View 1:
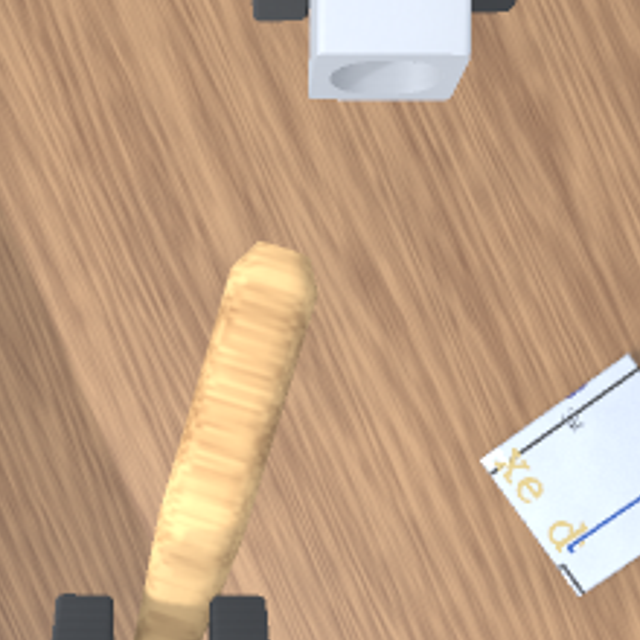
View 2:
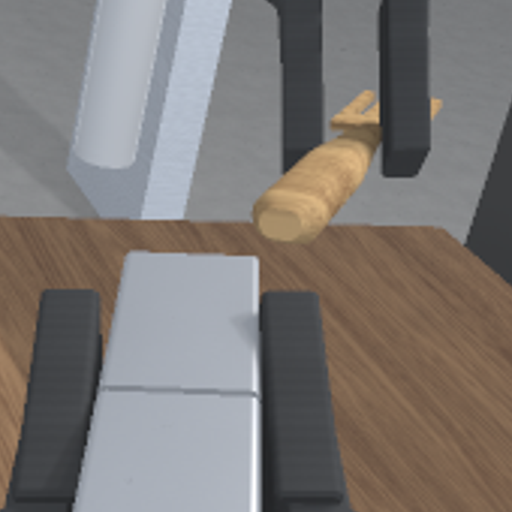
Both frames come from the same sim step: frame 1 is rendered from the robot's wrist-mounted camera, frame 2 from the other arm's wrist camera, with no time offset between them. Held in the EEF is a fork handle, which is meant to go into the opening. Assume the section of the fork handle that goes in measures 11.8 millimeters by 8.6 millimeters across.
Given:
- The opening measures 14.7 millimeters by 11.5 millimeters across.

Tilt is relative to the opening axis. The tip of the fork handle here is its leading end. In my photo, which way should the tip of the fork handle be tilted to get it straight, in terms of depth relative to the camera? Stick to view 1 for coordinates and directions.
Away from the camera
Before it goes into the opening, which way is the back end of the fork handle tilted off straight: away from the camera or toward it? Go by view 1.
The back end is tilted 7° away from the camera.
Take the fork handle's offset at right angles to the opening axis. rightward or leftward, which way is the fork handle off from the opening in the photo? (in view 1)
leftward
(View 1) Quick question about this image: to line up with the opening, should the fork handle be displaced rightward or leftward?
It should be displaced rightward.
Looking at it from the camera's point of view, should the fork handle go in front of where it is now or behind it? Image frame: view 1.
behind
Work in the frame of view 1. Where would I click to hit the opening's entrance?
(386, 78)
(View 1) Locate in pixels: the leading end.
(283, 250)
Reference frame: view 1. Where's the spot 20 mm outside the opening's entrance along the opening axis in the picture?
(383, 234)
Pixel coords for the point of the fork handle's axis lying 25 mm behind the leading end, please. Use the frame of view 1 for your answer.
(227, 437)
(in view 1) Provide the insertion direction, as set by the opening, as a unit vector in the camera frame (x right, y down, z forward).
[0.01, -1.00, -0.06]
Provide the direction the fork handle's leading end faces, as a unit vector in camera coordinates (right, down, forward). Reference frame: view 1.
[0.29, -0.94, -0.19]
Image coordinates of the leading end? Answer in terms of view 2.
(280, 224)
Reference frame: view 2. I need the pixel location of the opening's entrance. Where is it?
(191, 303)
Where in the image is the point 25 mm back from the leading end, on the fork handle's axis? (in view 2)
(316, 187)
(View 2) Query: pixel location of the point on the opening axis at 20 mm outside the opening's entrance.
(197, 244)
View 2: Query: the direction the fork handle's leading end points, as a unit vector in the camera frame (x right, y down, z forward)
[-0.30, 0.31, -0.90]
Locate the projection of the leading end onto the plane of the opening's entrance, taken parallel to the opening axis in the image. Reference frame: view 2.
(282, 290)
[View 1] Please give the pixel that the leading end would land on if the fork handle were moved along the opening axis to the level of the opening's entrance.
(286, 69)
